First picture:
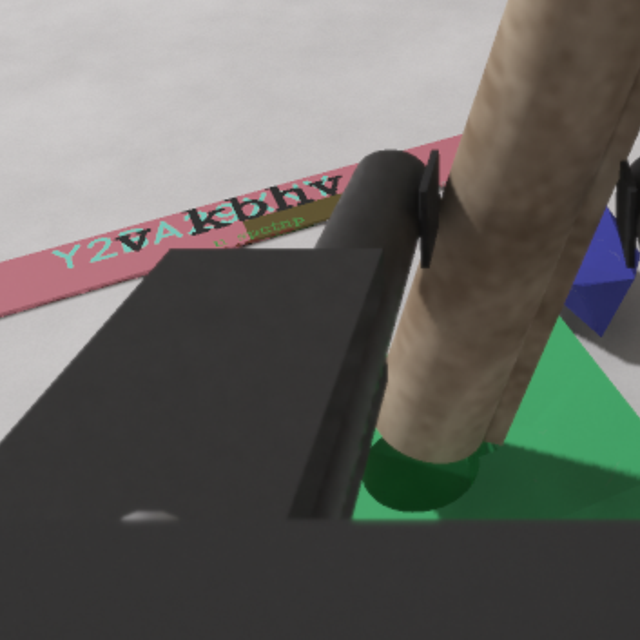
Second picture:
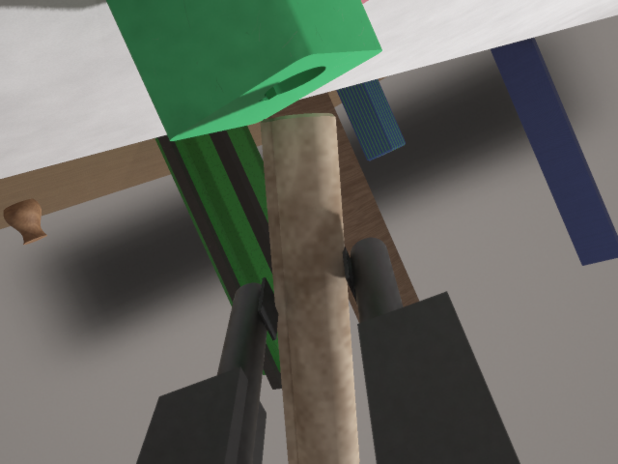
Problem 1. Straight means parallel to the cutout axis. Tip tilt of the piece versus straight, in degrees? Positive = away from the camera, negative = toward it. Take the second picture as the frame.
-2°
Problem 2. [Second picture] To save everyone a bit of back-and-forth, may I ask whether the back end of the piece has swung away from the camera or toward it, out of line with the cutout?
Away
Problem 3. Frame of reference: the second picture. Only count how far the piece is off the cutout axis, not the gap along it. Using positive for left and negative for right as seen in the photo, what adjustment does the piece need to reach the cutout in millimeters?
-1.9 mm
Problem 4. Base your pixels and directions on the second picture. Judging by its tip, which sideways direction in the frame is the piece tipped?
Right
